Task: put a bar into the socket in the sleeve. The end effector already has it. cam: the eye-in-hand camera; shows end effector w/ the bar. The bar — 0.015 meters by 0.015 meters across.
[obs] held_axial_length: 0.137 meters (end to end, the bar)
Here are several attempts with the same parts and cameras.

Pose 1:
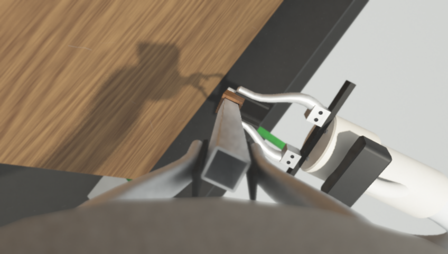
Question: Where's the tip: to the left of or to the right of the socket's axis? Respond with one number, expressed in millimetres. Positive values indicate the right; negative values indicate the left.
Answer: 0.1

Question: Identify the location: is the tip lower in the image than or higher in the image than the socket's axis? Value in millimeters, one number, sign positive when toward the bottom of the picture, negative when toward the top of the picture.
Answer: -0.3

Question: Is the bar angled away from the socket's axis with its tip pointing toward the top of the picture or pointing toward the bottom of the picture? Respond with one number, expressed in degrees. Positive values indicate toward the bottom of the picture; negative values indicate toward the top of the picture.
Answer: 6.1

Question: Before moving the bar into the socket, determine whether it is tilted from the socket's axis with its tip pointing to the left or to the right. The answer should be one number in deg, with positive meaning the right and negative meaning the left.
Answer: -9.9

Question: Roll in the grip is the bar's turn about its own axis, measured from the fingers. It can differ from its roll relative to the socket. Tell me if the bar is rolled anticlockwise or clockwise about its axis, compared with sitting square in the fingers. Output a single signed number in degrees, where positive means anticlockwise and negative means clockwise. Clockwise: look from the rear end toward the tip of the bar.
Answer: -23.6

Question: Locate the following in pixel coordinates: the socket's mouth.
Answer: x=228, y=107

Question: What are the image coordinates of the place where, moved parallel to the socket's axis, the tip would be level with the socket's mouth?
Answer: x=228, y=107

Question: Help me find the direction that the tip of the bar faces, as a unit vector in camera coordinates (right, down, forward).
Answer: [0.03, -0.25, 0.97]

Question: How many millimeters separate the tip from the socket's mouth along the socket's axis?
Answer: Can't tell exactly at this size: about 0 to 11 mm. A closer look would settle it.

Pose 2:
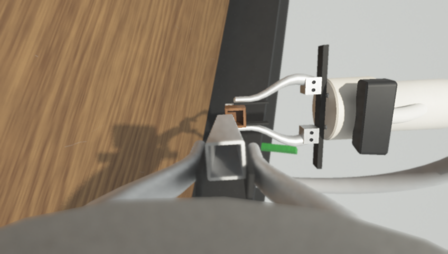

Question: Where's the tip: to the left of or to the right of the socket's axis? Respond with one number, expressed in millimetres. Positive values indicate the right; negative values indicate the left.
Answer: -10.3

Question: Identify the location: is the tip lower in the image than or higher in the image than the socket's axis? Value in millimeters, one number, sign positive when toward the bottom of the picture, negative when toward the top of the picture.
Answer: 1.5

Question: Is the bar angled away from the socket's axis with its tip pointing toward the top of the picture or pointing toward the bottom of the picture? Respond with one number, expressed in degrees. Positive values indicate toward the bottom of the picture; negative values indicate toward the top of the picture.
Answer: 7.1

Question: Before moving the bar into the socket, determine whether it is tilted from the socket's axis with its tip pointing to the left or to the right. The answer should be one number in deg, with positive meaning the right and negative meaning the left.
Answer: -1.2

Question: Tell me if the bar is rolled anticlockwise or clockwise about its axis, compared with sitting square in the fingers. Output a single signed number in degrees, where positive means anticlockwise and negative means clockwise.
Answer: 6.3

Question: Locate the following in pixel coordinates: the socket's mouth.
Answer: x=235, y=118

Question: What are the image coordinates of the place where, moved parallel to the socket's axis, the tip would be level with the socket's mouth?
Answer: x=225, y=119

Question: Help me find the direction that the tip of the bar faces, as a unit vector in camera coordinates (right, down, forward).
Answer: [0.00, -0.13, 0.99]

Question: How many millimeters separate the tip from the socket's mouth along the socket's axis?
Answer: Can't tell exactly from nearly end-on: about 0 to 19 mm. A look from the side would help.

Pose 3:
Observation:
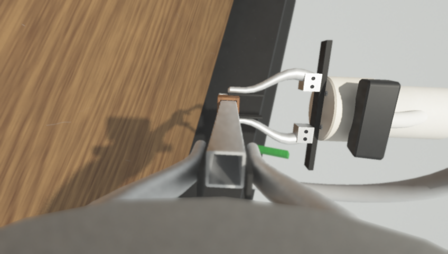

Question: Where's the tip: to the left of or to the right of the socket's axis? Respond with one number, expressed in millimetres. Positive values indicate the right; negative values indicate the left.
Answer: 0.0

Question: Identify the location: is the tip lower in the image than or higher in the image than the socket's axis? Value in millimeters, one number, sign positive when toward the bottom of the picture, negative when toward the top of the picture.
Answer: 0.0

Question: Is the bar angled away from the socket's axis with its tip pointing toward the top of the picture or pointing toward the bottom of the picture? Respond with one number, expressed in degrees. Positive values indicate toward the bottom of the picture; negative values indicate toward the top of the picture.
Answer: 0.0

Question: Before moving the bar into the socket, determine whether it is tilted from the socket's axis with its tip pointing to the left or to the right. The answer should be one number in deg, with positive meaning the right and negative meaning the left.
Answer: 0.0

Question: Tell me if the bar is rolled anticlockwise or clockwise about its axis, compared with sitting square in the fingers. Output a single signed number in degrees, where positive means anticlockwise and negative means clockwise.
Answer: 0.0

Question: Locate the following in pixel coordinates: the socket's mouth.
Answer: x=228, y=108

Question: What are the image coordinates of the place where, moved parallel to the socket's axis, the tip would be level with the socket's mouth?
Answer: x=228, y=108

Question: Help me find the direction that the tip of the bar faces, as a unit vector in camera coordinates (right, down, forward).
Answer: [0.03, -0.25, 0.97]

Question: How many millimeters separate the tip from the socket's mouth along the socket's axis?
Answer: Can't tell exactly from nearly end-on: about 0 to 7 mm. A look from the side would help.

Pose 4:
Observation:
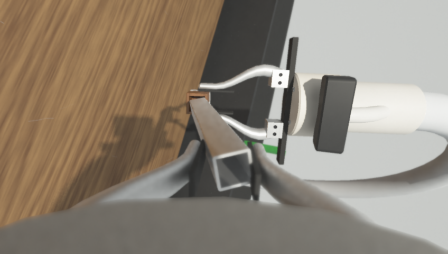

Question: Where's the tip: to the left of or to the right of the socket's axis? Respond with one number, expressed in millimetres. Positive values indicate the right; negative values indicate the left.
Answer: 2.9

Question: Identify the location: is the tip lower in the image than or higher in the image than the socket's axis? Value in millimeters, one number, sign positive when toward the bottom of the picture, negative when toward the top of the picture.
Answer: 0.9

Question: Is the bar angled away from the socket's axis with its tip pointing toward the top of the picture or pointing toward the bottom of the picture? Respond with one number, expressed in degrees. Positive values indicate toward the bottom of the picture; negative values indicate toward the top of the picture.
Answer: -0.5

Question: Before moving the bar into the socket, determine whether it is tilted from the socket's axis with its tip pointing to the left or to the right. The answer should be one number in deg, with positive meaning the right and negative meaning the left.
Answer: -13.3

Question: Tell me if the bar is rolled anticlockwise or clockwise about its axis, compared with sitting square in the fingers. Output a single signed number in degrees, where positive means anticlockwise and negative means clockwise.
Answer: 11.4

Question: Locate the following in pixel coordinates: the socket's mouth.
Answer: x=196, y=104

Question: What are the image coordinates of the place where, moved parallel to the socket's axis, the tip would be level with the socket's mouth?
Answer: x=199, y=105

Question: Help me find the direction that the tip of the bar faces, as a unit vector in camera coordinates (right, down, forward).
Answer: [-0.20, -0.26, 0.94]

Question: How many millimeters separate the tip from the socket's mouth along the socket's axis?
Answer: Can't tell exactly from nearly end-on: about 0 to 16 mm. A look from the side would help.

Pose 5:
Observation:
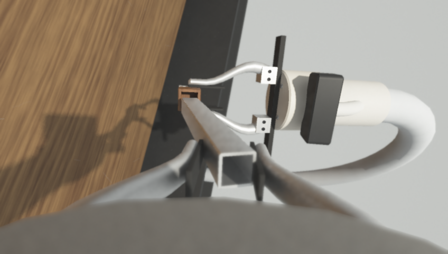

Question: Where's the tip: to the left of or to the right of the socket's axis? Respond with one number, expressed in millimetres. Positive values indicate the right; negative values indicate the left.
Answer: -0.2

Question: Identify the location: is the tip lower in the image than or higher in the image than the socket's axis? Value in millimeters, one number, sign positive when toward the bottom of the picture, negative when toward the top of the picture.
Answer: 4.3

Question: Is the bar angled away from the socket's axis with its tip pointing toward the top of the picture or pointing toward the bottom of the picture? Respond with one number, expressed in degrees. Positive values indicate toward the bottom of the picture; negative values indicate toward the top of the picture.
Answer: -0.4

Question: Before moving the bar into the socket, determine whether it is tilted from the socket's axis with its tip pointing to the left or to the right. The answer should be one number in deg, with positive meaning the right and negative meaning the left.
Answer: -6.7

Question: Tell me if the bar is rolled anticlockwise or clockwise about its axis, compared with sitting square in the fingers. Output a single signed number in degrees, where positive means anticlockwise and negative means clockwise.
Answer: -0.1

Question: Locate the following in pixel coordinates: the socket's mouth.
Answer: x=189, y=100

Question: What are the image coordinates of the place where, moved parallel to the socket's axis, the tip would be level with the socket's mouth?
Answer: x=189, y=104

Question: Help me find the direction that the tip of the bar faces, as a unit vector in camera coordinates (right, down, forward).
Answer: [-0.27, -0.27, 0.92]

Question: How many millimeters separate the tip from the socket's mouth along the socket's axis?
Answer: Can't tell exactly from nearly end-on: about 0 to 12 mm. A look from the side would help.

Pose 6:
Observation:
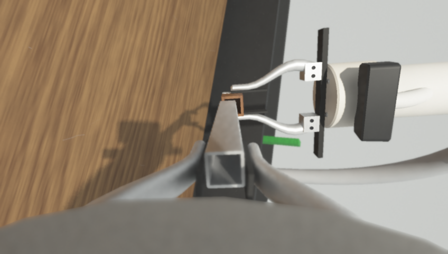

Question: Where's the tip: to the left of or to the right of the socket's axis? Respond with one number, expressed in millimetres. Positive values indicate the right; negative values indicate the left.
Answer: -4.4

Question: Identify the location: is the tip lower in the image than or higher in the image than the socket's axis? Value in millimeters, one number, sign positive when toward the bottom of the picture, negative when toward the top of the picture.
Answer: 0.6

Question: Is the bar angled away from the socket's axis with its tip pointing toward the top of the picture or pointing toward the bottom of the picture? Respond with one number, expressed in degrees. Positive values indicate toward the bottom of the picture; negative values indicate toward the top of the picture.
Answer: 1.5

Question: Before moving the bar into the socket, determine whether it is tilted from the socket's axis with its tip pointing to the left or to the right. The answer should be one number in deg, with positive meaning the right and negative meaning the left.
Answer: -0.5

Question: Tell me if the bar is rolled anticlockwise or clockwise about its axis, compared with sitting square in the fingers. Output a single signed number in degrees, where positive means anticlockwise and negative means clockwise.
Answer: 5.4

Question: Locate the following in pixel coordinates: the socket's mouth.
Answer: x=232, y=106

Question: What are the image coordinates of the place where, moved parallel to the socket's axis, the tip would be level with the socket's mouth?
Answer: x=228, y=107

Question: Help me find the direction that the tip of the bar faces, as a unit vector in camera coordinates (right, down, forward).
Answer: [0.03, -0.25, 0.97]

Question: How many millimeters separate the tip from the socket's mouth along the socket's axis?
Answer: Can't tell exactly from nearly end-on: about 0 to 14 mm. A look from the side would help.

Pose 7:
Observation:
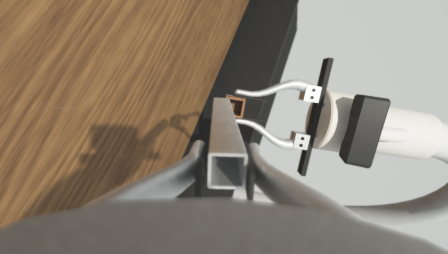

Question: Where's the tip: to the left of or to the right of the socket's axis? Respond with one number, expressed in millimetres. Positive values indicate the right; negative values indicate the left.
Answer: -13.2

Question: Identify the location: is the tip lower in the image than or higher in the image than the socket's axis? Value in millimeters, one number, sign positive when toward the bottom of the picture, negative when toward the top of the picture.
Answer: -3.5

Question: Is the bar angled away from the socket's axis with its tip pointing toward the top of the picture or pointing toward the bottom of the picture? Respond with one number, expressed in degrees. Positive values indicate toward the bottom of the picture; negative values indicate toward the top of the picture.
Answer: -5.6

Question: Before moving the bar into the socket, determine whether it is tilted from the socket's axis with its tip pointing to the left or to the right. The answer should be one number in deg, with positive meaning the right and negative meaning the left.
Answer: -2.5

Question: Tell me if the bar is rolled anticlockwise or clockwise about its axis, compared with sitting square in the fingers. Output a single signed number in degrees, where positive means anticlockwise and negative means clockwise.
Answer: -0.2

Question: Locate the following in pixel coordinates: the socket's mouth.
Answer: x=234, y=107

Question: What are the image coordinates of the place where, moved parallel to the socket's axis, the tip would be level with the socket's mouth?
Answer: x=221, y=104

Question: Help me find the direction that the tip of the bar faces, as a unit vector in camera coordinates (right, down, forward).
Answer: [-0.03, -0.27, 0.96]

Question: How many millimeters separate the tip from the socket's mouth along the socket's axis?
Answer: Can't tell exactly from nearly end-on: about 1 to 26 mm. A look from the side would help.

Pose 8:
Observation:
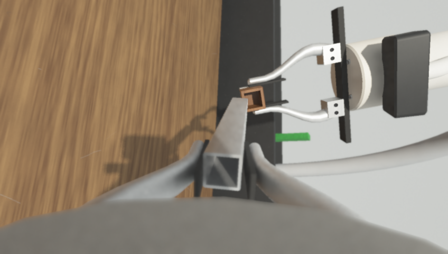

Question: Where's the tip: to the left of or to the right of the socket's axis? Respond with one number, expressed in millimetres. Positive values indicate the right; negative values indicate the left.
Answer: -13.1

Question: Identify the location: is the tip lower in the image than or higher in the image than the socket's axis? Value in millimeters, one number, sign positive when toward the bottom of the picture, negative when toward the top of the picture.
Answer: 5.3

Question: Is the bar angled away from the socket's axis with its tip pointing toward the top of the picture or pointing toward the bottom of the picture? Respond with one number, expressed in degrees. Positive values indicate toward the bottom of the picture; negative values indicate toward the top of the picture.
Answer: -0.8

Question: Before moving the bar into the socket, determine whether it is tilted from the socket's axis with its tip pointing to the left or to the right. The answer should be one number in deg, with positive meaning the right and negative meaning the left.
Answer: 5.2

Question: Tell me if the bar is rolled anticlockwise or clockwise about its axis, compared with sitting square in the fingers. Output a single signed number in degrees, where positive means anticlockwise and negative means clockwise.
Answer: 0.0

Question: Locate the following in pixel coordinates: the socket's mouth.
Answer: x=253, y=100

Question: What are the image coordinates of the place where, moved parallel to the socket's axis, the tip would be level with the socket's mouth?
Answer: x=239, y=105

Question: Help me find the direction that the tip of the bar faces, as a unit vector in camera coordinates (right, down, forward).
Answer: [0.11, -0.27, 0.96]

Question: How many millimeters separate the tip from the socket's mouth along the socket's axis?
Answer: Can't tell exactly from nearly end-on: about 0 to 9 mm. A look from the side would help.
